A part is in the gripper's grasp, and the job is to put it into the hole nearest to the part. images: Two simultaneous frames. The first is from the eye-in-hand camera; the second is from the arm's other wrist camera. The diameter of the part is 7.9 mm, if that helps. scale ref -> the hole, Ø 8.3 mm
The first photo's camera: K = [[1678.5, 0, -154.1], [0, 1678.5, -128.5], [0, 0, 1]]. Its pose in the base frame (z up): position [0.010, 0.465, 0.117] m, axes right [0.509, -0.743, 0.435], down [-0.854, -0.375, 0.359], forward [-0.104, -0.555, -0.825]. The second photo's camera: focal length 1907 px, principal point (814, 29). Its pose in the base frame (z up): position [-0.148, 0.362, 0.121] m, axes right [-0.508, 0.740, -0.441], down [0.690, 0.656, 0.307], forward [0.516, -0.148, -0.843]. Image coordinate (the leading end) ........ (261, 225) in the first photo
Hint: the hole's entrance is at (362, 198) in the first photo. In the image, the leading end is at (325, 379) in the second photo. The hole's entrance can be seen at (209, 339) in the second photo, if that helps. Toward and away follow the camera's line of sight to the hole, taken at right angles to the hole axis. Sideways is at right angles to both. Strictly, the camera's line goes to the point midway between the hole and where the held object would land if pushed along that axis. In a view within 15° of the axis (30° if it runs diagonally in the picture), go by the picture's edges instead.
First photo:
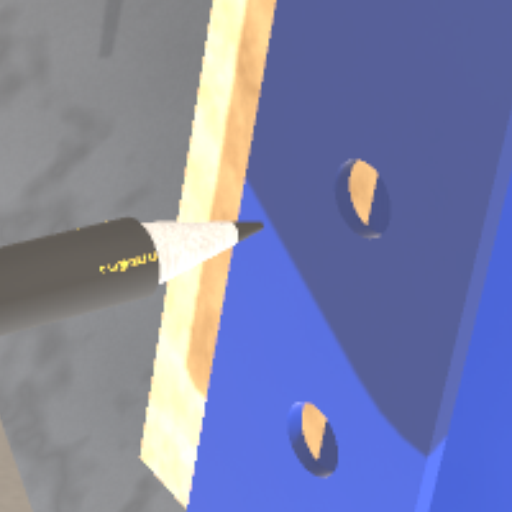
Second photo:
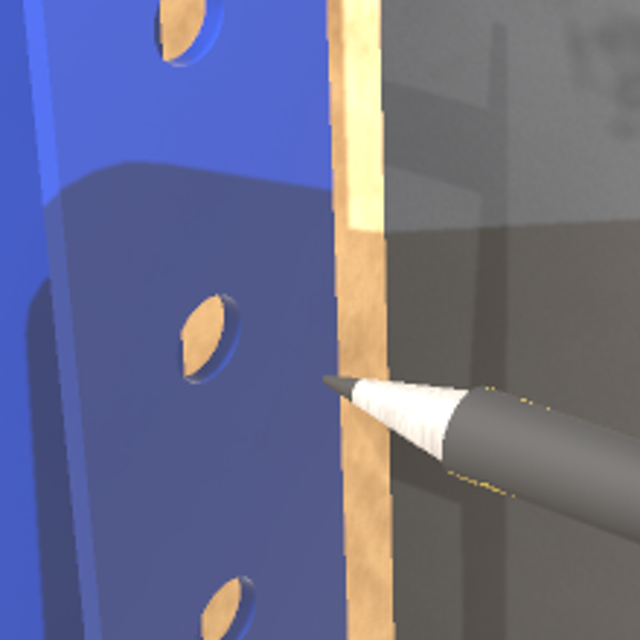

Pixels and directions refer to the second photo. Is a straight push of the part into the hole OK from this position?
Yes. It's lined up and straight, so push it straight in.
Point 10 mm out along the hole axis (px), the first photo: (287, 217)
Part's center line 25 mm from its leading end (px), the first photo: (53, 277)
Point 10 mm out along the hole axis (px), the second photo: (296, 370)
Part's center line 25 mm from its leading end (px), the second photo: (563, 464)
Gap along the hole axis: 13.3 mm
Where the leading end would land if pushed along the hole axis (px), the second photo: (209, 337)
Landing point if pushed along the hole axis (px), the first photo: (361, 200)
